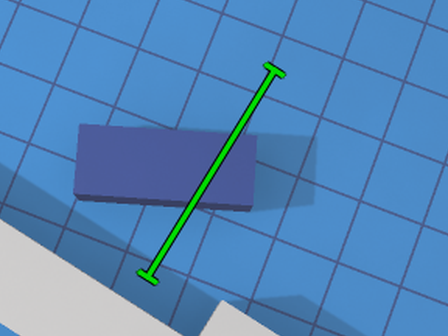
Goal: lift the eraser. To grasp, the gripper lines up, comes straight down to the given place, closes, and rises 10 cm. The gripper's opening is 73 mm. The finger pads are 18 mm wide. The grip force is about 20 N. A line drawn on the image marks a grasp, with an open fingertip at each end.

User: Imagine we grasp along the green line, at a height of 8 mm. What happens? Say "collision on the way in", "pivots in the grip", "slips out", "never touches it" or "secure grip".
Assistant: secure grip
